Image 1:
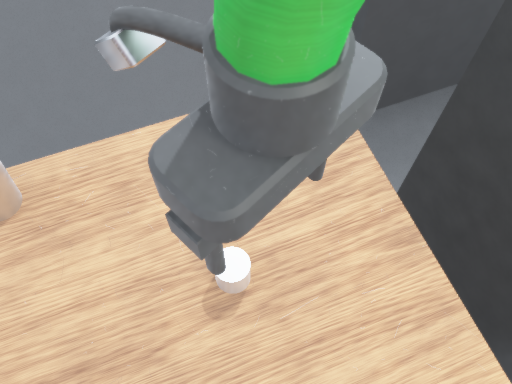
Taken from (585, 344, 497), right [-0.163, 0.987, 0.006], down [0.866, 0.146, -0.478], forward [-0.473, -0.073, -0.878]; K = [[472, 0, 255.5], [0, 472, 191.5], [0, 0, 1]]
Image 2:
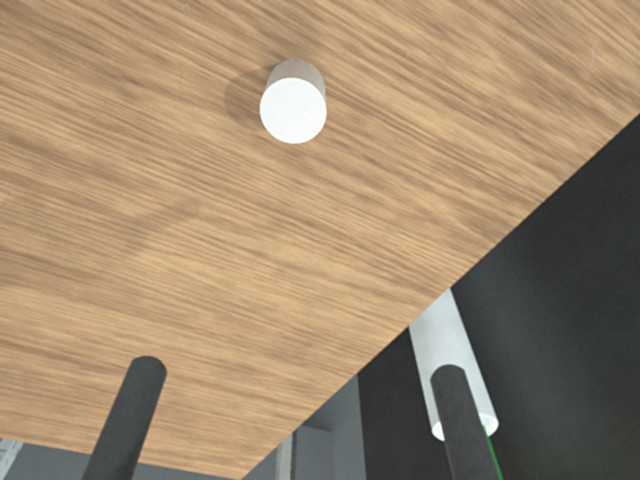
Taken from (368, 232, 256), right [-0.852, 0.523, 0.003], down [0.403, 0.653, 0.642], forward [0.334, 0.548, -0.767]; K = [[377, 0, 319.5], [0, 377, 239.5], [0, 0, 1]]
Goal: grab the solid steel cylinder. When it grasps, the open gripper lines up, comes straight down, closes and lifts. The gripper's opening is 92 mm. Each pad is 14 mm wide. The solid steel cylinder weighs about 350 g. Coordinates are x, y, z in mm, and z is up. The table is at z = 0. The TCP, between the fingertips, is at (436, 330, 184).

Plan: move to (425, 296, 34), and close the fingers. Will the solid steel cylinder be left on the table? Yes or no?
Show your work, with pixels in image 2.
Open fingertips: (215, 105) and (370, 113)
Their height above the table: 34 mm
Way in: clear.
The fingers overlap it by 5 mm from their tips.
Width at the pads: 37 mm
Once gripped, the pads press on it head-on.
Weight: about 350 g
Center of mass: (294, 100), 1 mm horizontally from the middle of where it's gripped
The pads can hold that.
Answer: No
